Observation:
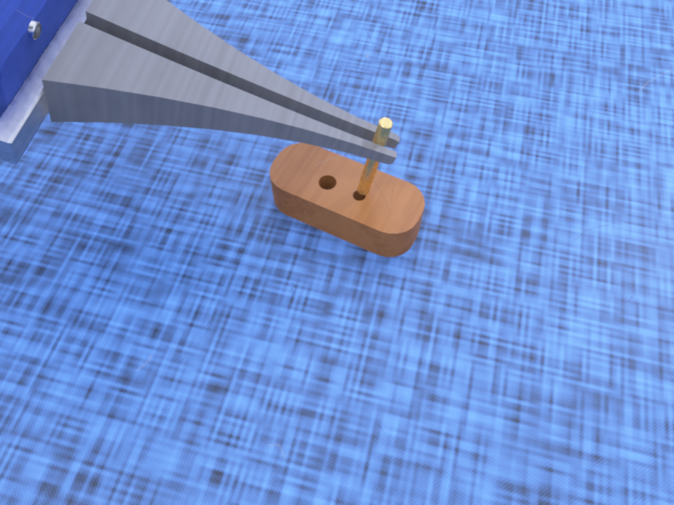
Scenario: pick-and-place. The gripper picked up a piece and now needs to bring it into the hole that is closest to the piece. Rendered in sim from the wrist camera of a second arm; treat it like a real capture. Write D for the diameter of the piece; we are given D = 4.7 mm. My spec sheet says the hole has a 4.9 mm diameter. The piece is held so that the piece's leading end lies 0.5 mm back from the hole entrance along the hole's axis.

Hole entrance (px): [359, 195]
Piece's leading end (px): [362, 190]
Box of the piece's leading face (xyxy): [356, 185, 369, 195]
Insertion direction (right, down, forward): [0.00, 0.51, 0.86]
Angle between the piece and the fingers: 82 degrees
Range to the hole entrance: 21.6 cm
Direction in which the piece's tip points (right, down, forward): [-0.17, 0.51, 0.84]
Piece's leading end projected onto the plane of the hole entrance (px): [362, 191]
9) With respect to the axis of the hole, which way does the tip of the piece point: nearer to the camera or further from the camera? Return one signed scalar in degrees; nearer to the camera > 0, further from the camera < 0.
1
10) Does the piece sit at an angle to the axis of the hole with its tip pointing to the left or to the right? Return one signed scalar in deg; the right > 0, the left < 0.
-10
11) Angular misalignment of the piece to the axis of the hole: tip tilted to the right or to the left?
Left
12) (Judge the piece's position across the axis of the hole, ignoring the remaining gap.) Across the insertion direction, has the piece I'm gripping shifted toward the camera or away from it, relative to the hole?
It has shifted away from the camera.
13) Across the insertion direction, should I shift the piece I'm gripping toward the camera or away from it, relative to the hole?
I should shift it toward the camera.
